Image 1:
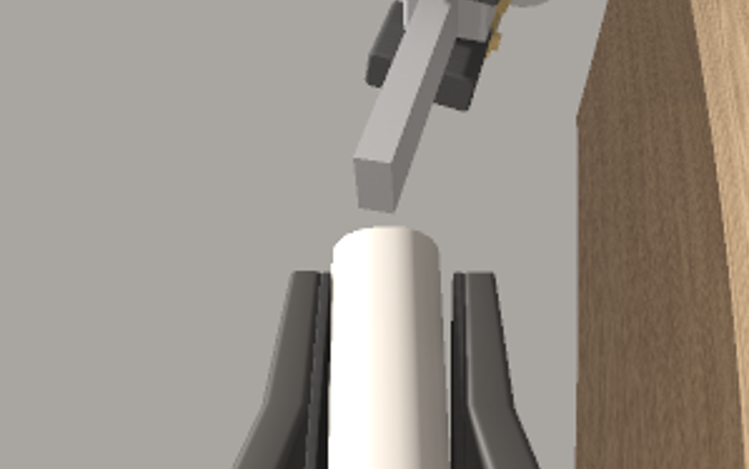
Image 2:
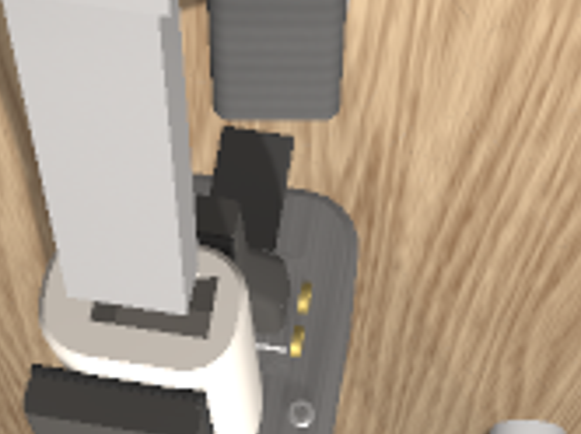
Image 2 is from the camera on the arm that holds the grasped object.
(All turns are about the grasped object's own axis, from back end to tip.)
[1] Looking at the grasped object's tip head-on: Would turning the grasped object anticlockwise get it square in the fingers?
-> no
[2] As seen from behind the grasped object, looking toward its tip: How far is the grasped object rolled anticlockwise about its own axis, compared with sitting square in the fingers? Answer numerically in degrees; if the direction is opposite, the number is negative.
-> -10
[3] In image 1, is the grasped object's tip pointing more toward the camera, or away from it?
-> toward
